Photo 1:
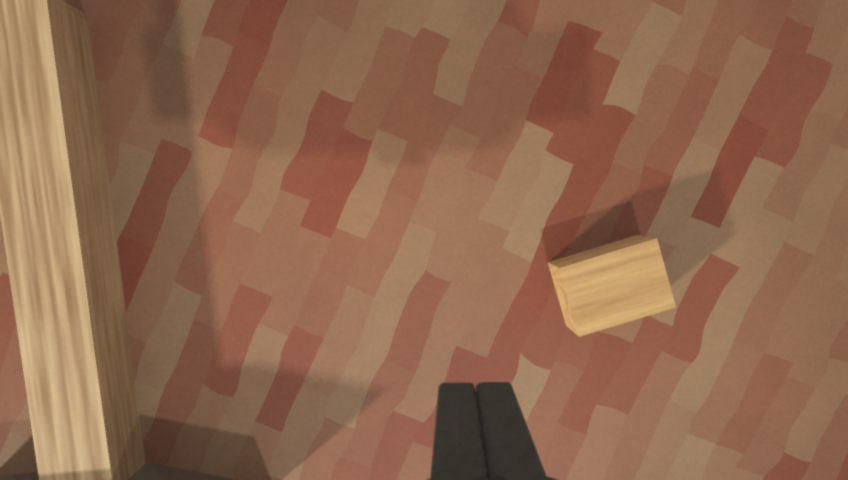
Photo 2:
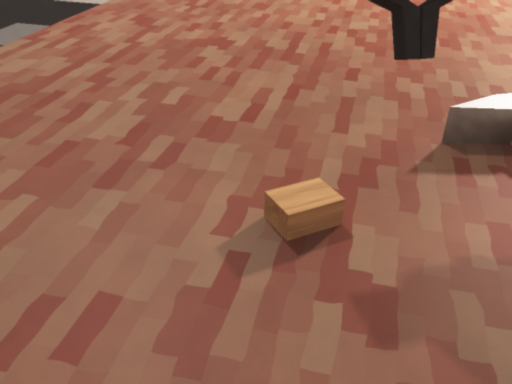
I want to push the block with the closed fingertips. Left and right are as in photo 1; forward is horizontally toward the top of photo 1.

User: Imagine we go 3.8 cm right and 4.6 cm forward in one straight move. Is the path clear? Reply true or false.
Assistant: true
